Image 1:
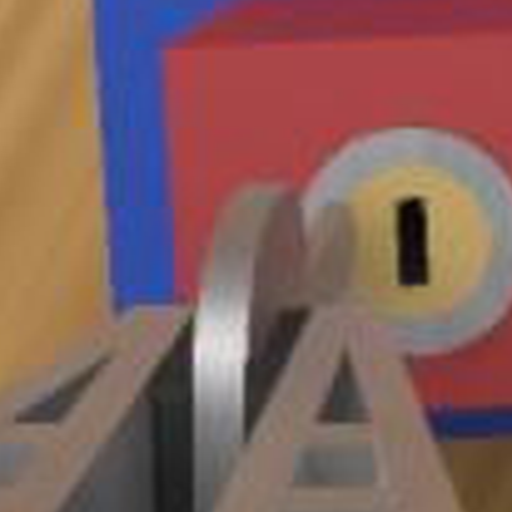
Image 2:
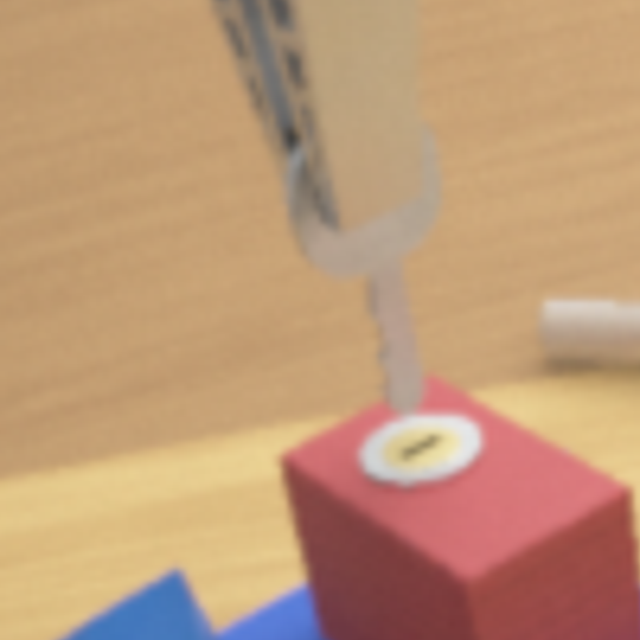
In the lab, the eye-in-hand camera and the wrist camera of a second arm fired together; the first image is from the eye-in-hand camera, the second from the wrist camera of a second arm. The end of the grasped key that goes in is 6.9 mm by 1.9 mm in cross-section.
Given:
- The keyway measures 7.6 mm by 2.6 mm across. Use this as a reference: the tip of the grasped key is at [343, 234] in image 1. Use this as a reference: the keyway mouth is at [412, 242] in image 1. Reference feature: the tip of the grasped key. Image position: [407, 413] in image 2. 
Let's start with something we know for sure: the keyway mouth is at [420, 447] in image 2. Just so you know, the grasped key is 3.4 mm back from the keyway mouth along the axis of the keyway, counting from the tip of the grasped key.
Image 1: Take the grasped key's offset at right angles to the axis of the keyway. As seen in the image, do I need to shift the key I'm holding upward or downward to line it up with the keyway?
downward
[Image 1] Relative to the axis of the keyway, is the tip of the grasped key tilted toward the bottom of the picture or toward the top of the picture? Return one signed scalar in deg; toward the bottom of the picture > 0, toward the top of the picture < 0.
-0.9
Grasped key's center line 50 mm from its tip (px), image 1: [227, 450]
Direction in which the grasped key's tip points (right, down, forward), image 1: [0.01, -0.09, 1.00]
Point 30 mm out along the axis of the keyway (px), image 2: [391, 281]
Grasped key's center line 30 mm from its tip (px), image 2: [375, 247]
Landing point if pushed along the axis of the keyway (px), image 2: [411, 431]
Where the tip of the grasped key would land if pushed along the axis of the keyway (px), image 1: [348, 224]
